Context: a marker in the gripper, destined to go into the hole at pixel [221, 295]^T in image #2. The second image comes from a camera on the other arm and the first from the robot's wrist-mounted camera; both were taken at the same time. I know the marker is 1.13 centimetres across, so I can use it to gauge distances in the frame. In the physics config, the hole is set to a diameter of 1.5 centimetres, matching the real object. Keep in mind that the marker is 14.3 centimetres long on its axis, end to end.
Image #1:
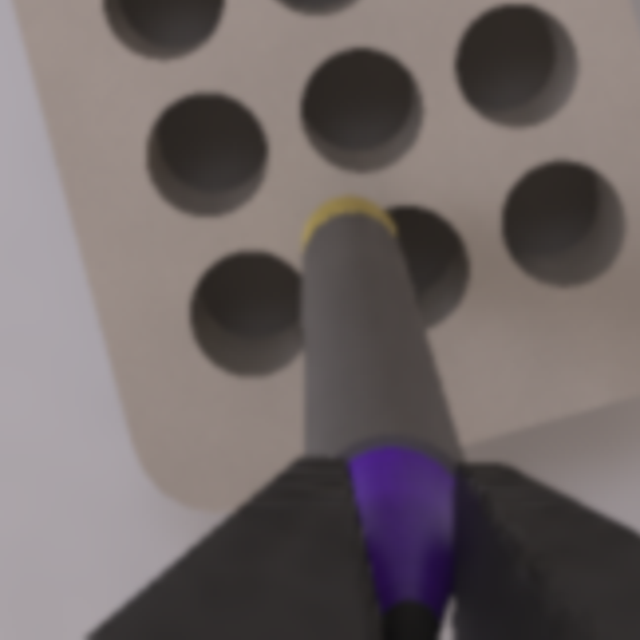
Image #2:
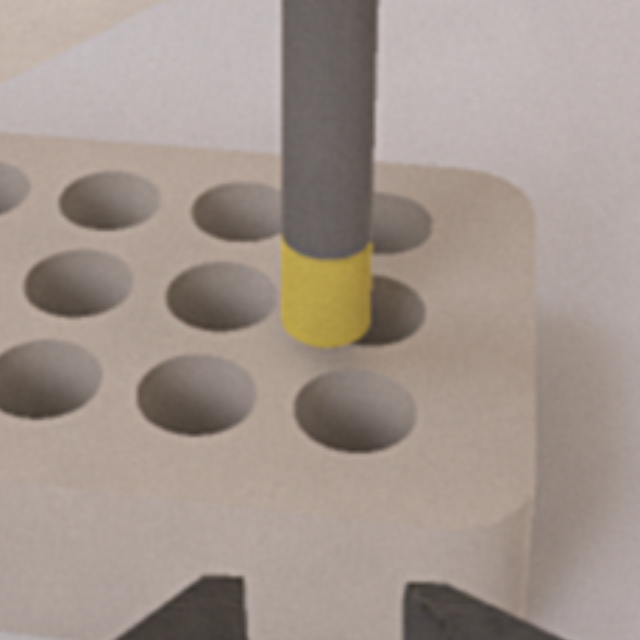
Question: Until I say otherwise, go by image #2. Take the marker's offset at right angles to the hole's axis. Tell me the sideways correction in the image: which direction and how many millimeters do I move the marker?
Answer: Left, 13.5 mm
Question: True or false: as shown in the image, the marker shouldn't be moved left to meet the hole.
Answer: False
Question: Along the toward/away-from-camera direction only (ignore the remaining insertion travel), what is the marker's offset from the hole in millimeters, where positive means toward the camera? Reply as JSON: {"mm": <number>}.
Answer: {"mm": 7.7}
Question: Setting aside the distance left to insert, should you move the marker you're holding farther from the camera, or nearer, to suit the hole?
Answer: Farther
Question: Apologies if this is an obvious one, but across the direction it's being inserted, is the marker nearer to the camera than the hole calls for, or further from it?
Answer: nearer
